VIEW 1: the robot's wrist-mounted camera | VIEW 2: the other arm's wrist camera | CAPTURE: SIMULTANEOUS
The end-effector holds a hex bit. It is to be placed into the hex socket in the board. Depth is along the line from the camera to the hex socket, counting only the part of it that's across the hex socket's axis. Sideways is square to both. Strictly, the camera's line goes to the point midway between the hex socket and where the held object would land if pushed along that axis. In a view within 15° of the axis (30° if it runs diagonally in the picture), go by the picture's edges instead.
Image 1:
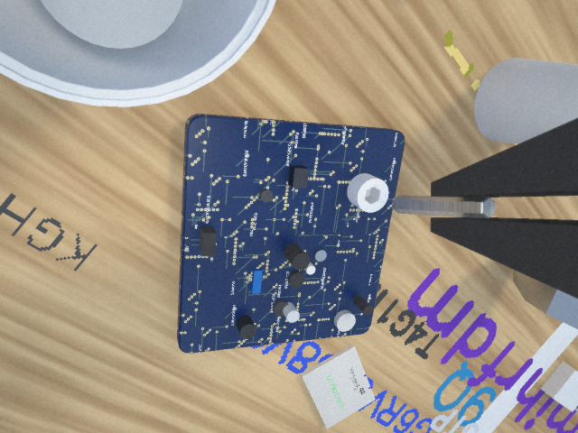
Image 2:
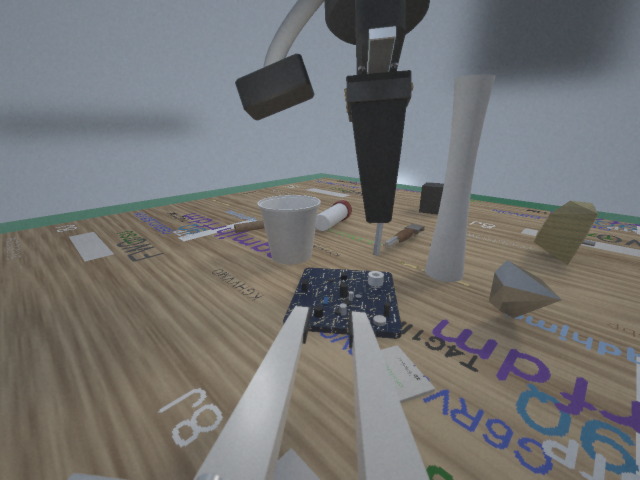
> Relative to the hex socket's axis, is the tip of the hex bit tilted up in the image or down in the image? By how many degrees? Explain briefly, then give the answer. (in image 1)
Tip at (397, 204)
30 mm back along its center line: (483, 207)
If it were straight, that would be at (470, 241)
The difference has a component of 36.7 px up in the image
At about 4.42 px/mm, that's 36.7 / 4.42 = 8.3 mm
Its rear end leans asin(8.3 / 30) = 16° that way, so its tip points down in the image
=> 16° down
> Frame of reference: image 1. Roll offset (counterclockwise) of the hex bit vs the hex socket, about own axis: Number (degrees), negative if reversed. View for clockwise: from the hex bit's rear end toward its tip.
-1
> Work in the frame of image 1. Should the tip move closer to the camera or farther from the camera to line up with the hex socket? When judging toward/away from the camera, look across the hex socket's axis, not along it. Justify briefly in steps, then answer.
Image 1: tip at (397, 204), hex socket at (373, 195)
Image 2: tip at (375, 255), hex socket at (376, 274)
Let g be the gap along the axis, d the offset away from image 1's camera, and s the offset downward in image 1
s ≈ -1.2 mm
In image 1 it looks 7.4 mm out along the axis: 0.57 g + 0.82 d + 0.01 s = 7.4
In image 2 it looks 14.4 mm out along the axis: 0.89 g - 0.15 d - 0.43 s = 14.4
Solving: g = 15.3 mm, d = -1.6 mm
=> farther
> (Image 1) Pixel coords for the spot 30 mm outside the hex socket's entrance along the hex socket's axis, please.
(430, 226)
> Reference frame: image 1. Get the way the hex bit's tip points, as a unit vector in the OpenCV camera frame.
[-0.43, -0.05, 0.90]
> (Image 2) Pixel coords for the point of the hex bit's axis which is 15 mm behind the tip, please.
(378, 235)
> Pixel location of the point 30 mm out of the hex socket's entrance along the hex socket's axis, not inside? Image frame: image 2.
(378, 237)
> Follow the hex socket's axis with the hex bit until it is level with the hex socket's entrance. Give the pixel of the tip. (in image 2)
(374, 273)
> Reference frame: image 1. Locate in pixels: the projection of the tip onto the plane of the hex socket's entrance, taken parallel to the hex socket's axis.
(371, 190)
